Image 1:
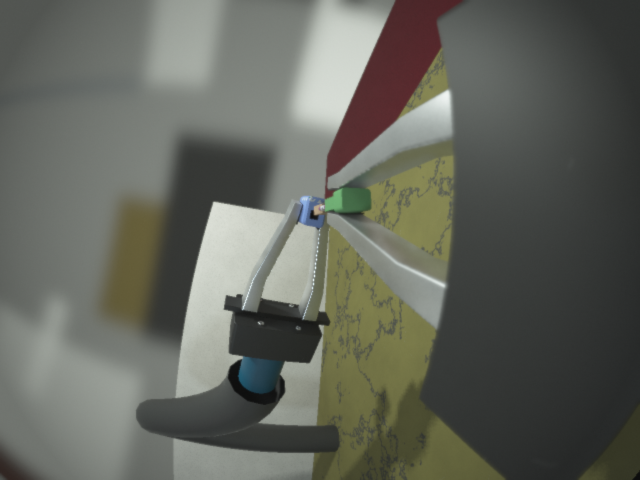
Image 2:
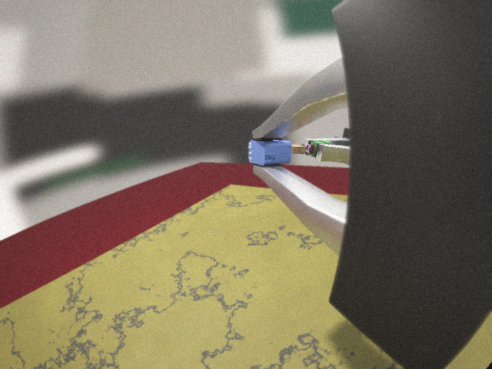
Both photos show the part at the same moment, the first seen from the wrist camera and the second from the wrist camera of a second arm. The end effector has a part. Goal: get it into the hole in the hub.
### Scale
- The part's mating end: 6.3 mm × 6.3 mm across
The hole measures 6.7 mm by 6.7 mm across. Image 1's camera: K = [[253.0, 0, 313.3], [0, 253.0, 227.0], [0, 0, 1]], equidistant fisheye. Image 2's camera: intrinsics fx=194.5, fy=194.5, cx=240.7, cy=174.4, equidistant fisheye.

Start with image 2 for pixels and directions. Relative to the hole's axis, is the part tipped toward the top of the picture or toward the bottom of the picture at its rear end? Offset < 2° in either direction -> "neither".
neither
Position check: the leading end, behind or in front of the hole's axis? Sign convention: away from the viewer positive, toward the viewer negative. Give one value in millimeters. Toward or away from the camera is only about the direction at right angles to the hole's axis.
3.6
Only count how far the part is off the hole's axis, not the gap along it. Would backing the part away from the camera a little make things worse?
Yes
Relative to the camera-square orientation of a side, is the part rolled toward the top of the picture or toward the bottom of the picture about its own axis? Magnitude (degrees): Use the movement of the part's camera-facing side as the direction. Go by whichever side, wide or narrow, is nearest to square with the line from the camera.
Hard to tell from this view: probably between 24° up and 22° down. I'd look again from closer, or from another side.
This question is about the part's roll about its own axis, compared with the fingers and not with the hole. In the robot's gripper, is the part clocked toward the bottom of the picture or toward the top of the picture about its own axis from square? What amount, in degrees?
Unclear from this view: somewhere between 18° up and 12° down. A closer look or another angle would help.
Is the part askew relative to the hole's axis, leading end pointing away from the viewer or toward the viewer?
toward
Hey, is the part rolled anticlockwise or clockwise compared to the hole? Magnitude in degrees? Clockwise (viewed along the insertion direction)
Hard to tell from this view: probably between 13° clockwise and 16° anticlockwise. A closer look or another angle would help.
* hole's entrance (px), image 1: (314, 215)
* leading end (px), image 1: (318, 210)
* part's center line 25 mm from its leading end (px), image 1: (331, 206)
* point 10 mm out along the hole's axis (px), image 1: (318, 216)
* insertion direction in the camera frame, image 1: [-0.26, -0.12, 0.96]
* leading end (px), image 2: (291, 149)
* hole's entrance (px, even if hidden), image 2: (285, 150)
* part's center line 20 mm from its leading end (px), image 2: (305, 149)
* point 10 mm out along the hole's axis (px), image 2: (294, 150)
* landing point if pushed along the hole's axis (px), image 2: (282, 149)
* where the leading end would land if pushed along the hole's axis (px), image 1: (314, 210)
